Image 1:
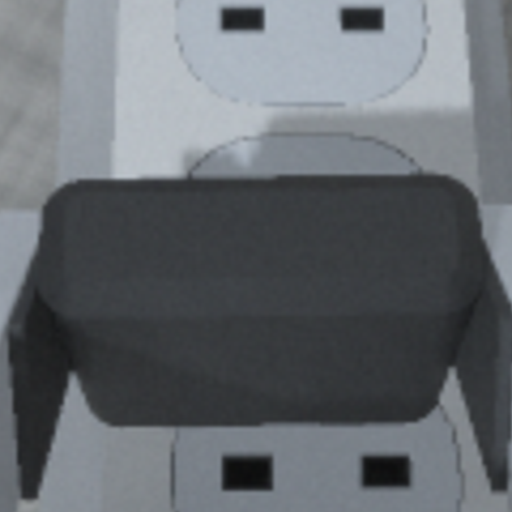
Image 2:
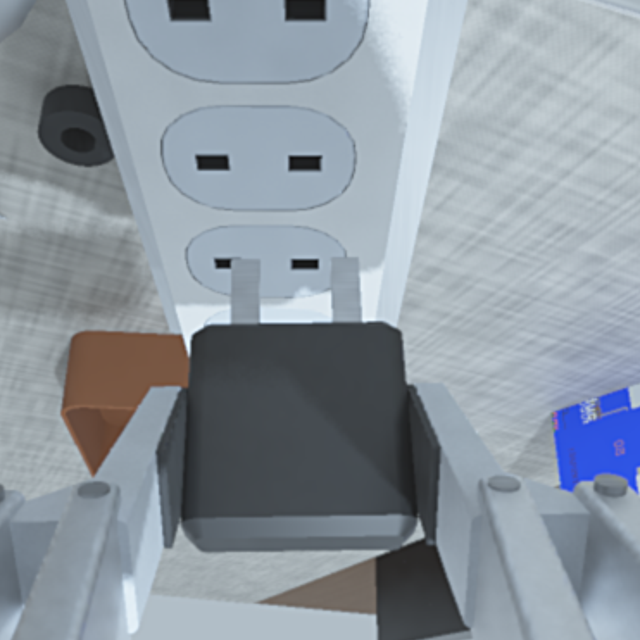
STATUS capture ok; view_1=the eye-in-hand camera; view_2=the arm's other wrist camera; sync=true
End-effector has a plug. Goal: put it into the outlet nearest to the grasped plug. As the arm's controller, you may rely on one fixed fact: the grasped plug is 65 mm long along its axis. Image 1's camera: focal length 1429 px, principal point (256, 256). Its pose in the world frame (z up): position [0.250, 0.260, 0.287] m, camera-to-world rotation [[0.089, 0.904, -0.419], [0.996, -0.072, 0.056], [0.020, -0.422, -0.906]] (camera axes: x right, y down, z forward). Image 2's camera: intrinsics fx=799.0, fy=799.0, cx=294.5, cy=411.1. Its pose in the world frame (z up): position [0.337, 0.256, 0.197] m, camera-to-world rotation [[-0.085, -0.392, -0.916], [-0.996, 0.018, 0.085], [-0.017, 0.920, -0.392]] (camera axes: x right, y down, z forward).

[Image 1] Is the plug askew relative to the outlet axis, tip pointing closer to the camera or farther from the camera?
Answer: Farther

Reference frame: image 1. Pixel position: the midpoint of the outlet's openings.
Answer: (316, 472)

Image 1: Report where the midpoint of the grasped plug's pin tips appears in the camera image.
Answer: (263, 414)

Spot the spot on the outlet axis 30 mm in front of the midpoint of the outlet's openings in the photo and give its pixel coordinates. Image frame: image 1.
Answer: (329, 410)

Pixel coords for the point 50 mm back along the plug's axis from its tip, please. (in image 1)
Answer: (261, 288)

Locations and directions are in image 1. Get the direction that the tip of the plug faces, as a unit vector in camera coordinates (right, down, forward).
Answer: [0.01, 0.37, 0.93]

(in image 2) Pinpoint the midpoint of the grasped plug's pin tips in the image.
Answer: (295, 261)

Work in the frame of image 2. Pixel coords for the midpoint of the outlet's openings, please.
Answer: (258, 162)

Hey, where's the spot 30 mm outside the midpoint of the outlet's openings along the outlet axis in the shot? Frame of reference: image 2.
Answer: (254, 270)

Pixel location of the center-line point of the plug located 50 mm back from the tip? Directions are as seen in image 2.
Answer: (298, 468)

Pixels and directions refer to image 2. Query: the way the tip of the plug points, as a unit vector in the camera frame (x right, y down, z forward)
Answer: [-0.01, -0.90, 0.44]

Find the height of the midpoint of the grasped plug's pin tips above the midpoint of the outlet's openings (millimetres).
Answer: 27.5 mm

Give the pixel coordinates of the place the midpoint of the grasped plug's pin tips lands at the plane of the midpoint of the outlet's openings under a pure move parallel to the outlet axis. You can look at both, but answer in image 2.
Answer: (297, 164)

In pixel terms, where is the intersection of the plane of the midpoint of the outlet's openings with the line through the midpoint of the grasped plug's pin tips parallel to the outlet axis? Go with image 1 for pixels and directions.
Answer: (258, 470)

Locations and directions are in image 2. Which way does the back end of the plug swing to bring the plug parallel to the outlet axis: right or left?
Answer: Left

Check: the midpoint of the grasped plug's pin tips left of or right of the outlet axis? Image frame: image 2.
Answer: Right

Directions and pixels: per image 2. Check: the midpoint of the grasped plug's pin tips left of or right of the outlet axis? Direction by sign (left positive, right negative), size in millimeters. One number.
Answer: -9.1
